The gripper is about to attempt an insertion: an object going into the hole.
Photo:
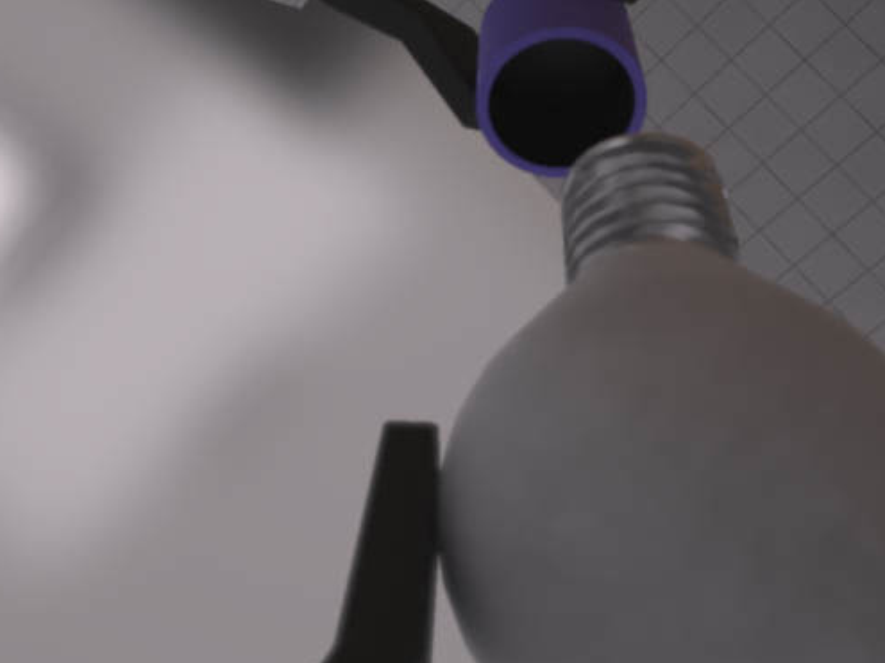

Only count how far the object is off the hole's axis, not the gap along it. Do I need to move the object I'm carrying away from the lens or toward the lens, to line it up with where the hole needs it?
I need to move it toward the lens.

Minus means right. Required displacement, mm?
11.0 mm

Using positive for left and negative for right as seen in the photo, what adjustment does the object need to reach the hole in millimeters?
+11.0 mm

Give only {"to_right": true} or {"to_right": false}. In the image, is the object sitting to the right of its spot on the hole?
{"to_right": true}

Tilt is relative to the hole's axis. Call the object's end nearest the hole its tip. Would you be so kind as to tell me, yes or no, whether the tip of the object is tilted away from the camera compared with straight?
No

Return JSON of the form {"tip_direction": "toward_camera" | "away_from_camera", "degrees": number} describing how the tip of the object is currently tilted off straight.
{"tip_direction": "toward_camera", "degrees": 7.6}

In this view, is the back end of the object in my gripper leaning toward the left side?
Yes

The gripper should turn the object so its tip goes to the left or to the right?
So the tip goes to the left.

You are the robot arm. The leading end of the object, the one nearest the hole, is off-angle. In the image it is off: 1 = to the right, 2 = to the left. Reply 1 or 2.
1
